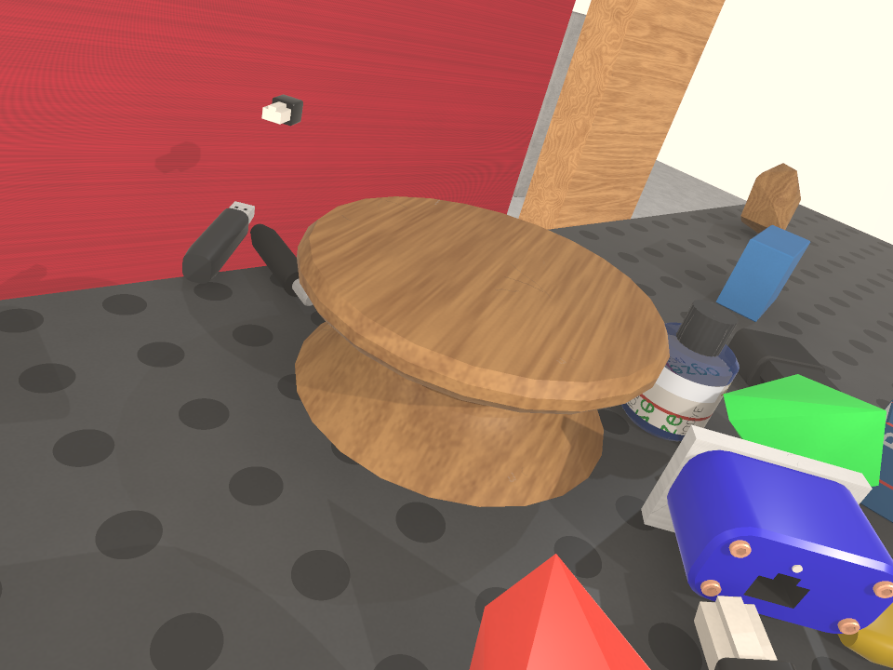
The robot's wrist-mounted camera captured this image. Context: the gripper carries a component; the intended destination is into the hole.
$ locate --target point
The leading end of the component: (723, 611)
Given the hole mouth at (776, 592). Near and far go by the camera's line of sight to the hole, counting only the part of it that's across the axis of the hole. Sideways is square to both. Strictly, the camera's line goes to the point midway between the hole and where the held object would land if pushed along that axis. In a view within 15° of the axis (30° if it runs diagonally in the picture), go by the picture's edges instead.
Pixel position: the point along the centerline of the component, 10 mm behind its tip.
(738, 654)

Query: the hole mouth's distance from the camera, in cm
16.5 cm

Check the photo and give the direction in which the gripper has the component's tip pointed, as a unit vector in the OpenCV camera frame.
[0.06, -0.51, 0.86]

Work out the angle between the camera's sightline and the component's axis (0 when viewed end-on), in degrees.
55.7 degrees

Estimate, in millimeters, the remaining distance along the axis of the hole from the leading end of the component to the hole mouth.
4 mm

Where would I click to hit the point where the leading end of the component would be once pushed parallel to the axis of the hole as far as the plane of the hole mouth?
(719, 597)

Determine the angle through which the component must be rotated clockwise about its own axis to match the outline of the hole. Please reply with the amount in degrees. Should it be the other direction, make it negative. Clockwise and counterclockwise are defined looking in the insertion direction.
+14.8

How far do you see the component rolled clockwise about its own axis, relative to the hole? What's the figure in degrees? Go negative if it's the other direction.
-14.8

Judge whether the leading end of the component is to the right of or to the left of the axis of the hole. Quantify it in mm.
Left, 12 mm

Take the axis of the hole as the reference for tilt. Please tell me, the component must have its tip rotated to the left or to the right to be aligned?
To the right.

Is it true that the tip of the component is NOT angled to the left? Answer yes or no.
no

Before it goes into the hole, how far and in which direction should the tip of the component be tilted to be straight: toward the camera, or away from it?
1.9° away from the camera

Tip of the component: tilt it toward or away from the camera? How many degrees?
Away, 1.9°

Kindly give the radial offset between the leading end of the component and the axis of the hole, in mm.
12 mm
